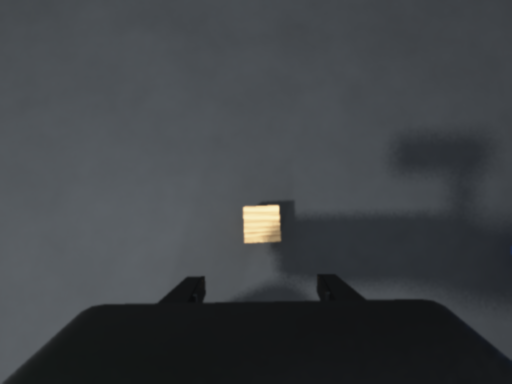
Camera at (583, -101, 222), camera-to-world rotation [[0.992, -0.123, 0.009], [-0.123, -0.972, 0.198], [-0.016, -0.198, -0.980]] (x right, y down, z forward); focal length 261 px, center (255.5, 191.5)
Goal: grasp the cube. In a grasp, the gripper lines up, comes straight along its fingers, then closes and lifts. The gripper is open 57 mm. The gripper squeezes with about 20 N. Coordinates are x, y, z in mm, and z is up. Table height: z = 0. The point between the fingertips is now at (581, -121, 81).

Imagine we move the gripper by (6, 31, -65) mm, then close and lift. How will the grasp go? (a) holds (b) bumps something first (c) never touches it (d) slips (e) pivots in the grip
a
